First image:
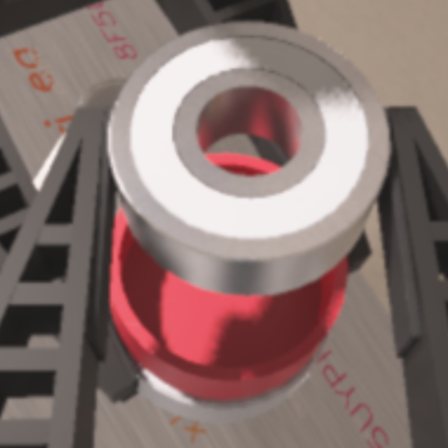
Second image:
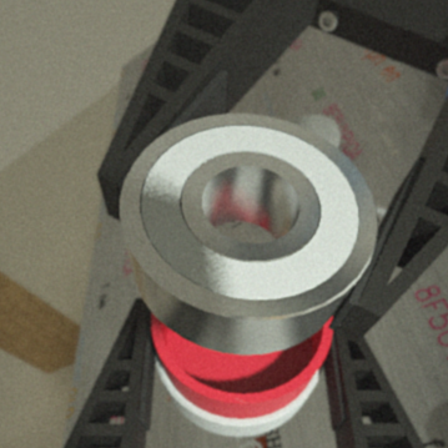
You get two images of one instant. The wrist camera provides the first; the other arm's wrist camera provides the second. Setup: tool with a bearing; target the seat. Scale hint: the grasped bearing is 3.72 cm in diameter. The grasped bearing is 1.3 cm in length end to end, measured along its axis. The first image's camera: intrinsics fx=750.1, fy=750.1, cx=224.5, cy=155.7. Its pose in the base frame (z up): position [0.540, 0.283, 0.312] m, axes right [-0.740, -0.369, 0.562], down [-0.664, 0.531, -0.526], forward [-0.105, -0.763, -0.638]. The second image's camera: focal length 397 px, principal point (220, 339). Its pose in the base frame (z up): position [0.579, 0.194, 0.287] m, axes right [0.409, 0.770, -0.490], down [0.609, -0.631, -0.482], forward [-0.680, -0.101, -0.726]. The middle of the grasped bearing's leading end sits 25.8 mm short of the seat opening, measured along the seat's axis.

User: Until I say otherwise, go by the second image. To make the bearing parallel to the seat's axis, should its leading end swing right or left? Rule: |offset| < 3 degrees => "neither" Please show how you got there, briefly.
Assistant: Leading end at (241, 254)
10 mm back along its center line: (248, 214)
If it were straight, that would be at (244, 212)
The difference has a component of 4.6 px right
At about 6.7 px/mm, that's 4.6 / 6.7 = 0.7 mm
Its tail end leans asin(0.7 / 10) = 4° that way, so its leading end points left
Answer: Right
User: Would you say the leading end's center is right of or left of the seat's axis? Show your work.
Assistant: Leading end at (241, 254), seat at (241, 315)
Gap along the axis ≈ 25.8 mm
Pushed straight in, it lands at (235, 323)
Its miss has a component of 5.3 px left
Scale that way ≈ 4.31 px/mm
Offset = 5.3 / 4.31 = 1.2 mm
Answer: Left
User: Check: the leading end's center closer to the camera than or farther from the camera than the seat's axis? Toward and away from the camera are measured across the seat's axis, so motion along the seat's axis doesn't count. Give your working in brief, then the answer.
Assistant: The second image: leading end at (241, 254), seat at (241, 315)
The first image: leading end at (245, 174), seat at (228, 258)
Let g be the gap along the axis, d the offset away from the second image's camera, and s the offset to the right in the second image
s ≈ -1.2 mm
In the second image it looks 10.5 mm out along the axis: 0.48 g + 0.88 d + 0.01 s = 10.5
In the first image it looks 12.4 mm out along the axis: 0.39 g - 0.74 d - 0.55 s = 12.4
Solving: g = 25.9 mm, d = -2.2 mm
Answer: Closer
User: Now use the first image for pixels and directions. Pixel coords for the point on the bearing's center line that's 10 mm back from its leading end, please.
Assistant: (248, 139)
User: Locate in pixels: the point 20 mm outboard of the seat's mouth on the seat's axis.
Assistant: (240, 207)
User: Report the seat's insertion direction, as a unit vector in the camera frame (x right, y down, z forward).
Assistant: [-0.09, 0.50, 0.86]
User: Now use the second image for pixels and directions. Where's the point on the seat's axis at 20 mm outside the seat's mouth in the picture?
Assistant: (247, 264)
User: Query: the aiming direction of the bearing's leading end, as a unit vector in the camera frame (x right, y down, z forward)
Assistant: [-0.07, 0.39, 0.92]
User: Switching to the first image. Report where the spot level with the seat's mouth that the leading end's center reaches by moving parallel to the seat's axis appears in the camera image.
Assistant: (229, 244)
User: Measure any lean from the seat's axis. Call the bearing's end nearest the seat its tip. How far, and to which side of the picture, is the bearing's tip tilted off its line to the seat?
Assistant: 4° to the right
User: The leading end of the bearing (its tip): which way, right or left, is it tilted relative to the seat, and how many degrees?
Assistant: Right, 4°
